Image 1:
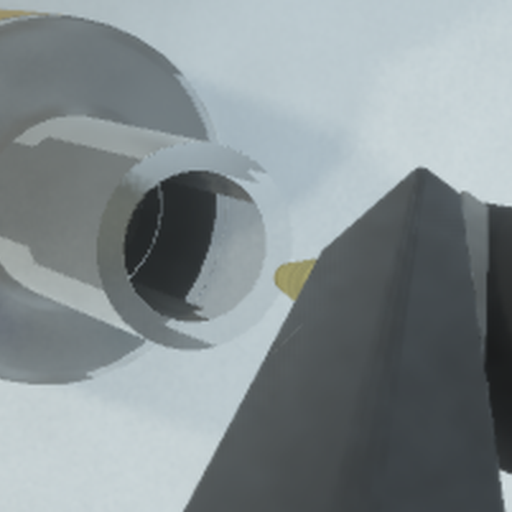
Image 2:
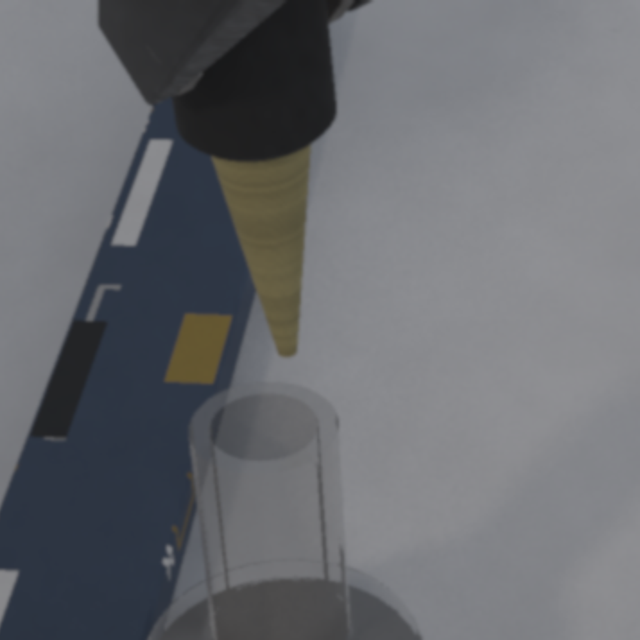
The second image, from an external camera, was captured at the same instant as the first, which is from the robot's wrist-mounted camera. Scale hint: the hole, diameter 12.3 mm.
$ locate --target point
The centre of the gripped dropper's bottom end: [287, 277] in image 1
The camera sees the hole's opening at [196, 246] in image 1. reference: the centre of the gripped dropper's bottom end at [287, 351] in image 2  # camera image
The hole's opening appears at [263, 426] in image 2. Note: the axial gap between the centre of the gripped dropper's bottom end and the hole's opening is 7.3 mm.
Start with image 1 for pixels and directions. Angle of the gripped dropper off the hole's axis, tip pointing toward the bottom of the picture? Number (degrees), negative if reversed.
1
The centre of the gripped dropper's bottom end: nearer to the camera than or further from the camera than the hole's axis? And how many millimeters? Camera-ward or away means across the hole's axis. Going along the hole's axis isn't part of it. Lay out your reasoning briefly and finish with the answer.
Image 1: tip at [287, 277], hole at [196, 246]
Image 2: tip at [287, 351], hole at [263, 426]
Let g be the gap along the axis, d the offset away from image 1's camera, and s the offset downward in image 1
s ≈ 0.2 mm
In image 1 it looks 7.5 mm out along the axis: 0.38 g + 0.92 d = 7.5
In image 2 it looks 8.1 mm out along the axis: 0.79 g + 0.48 d - 0.39 s = 8.1
Solving: g = 7.2 mm, d = 5.2 mm
Answer: 5.2 mm further
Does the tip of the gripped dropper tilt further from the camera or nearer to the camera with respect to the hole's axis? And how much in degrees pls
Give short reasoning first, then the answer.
If it were straight, the gripped dropper would be seen about 25° from end-on
It's seen about 22° from end-on
Its tail end leans 25 - 22 = 3° nearer to the camera, so its tip points further from the camera
Answer: 3° further
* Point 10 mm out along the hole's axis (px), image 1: [244, 261]
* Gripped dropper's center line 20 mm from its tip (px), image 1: [389, 304]
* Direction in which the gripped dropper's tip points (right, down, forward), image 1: [-0.40, -0.12, 0.91]
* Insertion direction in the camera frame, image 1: [-0.44, -0.15, 0.89]
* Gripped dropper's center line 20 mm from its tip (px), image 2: [267, 200]
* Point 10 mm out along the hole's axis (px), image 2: [257, 354]
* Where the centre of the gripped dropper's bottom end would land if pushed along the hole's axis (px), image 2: [291, 403]
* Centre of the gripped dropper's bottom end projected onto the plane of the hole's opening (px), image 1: [251, 266]
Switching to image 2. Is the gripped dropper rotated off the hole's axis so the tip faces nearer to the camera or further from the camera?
Further
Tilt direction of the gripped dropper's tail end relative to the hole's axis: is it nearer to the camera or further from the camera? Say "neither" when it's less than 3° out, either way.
neither
